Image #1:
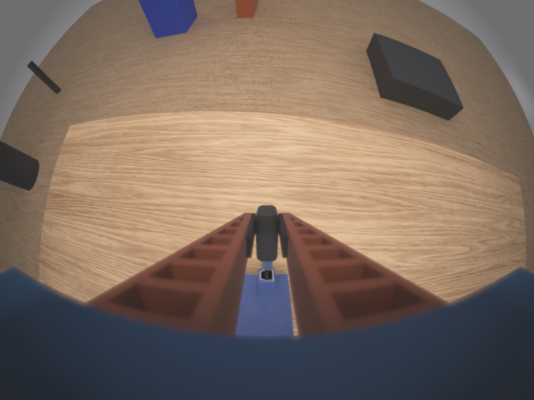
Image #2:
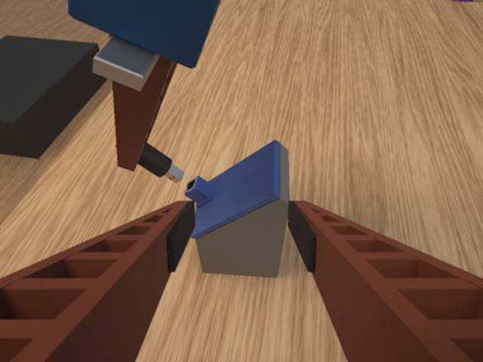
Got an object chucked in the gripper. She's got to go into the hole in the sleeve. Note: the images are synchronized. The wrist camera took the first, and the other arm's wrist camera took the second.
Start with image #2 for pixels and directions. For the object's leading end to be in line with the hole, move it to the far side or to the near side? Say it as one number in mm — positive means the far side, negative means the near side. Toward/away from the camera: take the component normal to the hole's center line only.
-0.8
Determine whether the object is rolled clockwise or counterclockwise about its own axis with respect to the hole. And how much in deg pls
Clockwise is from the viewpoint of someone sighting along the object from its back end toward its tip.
1° clockwise
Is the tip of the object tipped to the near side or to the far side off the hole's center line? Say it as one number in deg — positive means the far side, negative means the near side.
-1
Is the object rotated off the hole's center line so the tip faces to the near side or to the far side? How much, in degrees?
1° to the near side
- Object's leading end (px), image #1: (266, 266)
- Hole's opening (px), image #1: (266, 274)
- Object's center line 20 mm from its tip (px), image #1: (266, 245)
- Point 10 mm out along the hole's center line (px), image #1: (266, 266)
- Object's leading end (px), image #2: (180, 178)
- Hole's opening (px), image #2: (191, 184)
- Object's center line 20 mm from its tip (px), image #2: (156, 162)
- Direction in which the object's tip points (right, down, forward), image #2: [0.70, 0.52, 0.49]
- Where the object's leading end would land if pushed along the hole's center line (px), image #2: (190, 185)
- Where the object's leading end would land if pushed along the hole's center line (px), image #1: (267, 274)
